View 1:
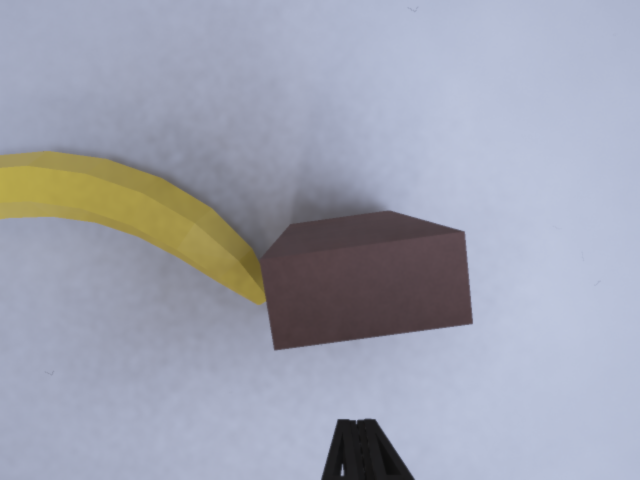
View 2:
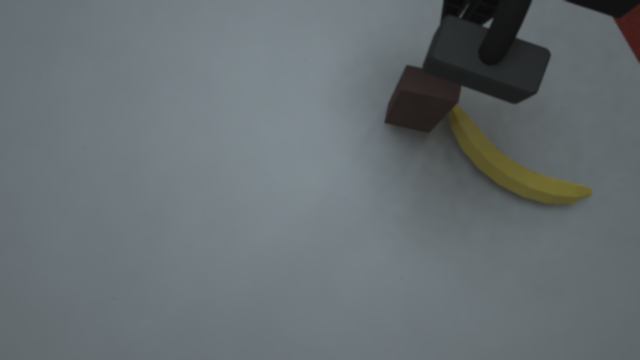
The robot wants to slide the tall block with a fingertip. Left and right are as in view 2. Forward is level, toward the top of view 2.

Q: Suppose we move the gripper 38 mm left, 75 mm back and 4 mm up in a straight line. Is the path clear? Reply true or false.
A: false
